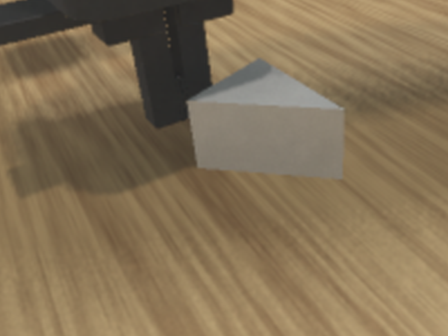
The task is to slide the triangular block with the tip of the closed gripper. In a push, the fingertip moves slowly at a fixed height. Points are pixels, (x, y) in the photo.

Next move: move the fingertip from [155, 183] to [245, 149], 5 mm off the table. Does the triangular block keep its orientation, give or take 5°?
No
